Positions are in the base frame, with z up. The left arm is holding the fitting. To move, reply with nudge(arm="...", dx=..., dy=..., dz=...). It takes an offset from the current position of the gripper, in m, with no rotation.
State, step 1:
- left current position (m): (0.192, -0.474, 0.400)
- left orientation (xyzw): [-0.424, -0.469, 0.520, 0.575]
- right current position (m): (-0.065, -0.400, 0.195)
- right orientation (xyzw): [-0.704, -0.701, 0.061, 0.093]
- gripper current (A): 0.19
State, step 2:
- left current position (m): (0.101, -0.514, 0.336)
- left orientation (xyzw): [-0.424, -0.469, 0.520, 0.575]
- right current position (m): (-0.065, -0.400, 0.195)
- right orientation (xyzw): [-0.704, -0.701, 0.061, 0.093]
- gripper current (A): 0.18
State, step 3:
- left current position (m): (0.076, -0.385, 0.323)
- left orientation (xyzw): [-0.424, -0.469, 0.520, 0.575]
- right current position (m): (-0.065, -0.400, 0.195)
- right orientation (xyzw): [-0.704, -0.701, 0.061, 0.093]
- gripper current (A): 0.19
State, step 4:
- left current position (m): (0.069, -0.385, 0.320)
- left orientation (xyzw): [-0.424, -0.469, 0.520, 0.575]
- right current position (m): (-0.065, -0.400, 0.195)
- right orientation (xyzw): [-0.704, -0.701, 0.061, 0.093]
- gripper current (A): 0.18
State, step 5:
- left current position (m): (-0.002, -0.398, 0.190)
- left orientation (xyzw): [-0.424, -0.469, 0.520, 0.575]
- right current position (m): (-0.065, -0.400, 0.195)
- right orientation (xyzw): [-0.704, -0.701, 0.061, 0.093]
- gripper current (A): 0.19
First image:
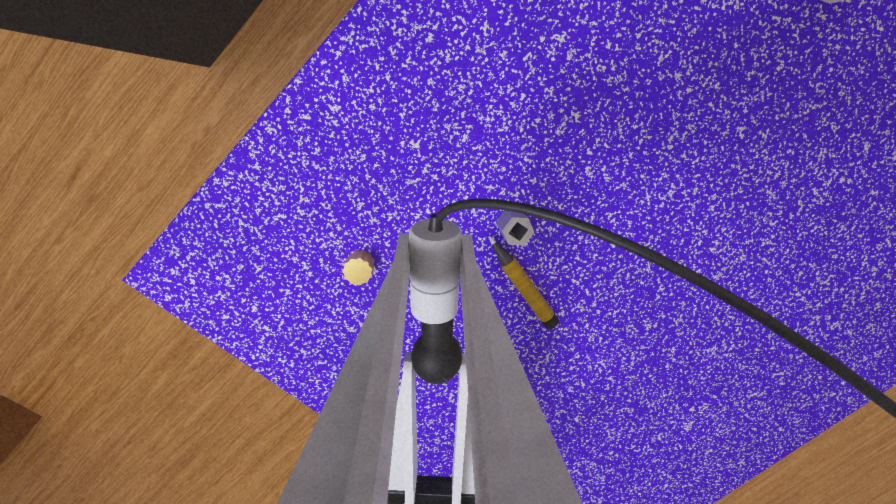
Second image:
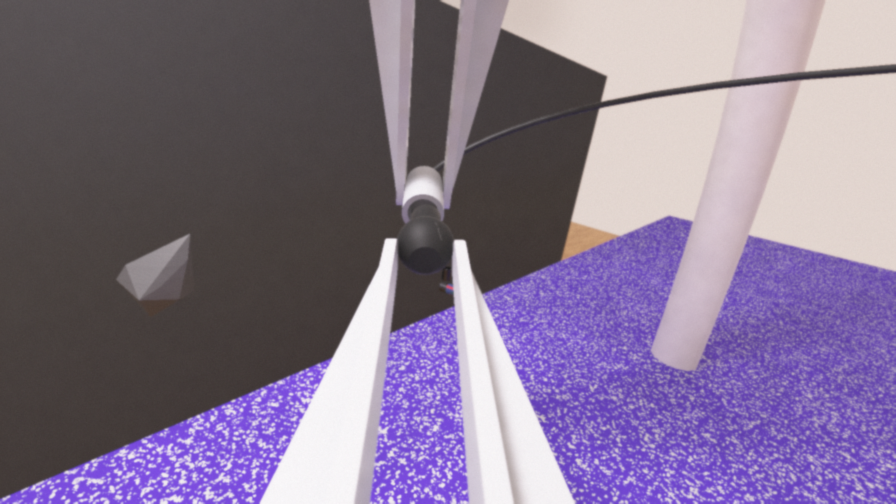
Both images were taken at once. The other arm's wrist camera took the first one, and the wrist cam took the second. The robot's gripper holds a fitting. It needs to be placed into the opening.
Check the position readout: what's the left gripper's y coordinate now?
-0.398
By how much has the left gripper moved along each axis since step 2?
(-0.103, 0.116, -0.146)
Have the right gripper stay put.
nudge(arm="right", dx=0.000, dy=0.000, dz=0.000)
